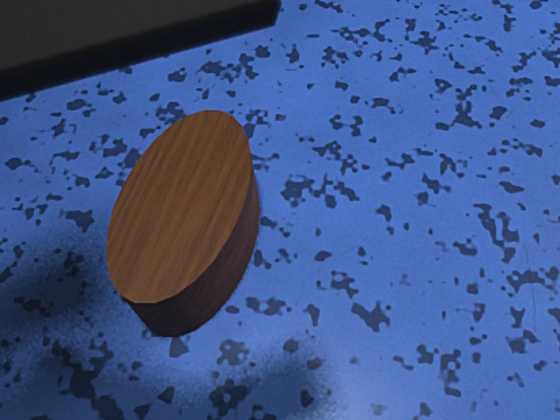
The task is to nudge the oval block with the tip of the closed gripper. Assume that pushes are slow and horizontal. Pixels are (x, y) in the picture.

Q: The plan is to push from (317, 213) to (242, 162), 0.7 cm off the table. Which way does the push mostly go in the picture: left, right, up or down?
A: left

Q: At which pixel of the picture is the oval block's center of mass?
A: (191, 221)

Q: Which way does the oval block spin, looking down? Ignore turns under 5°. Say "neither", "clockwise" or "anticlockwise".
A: anticlockwise
